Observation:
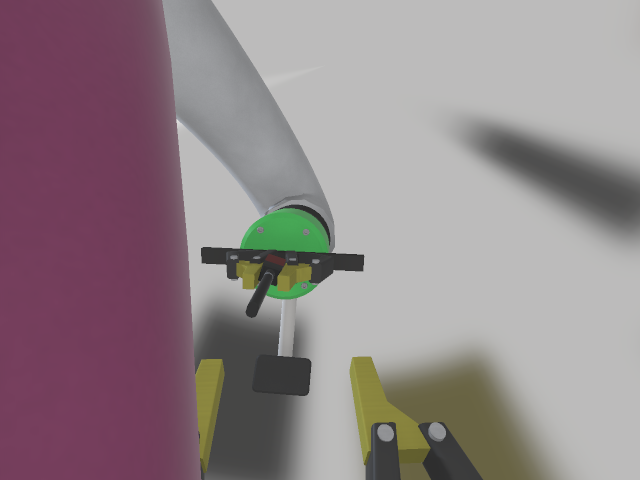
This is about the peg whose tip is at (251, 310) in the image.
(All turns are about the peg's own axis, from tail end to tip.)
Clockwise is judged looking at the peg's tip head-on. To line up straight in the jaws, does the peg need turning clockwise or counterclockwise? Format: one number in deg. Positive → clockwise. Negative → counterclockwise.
-17

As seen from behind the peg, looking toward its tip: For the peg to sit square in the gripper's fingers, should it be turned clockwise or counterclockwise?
Clockwise
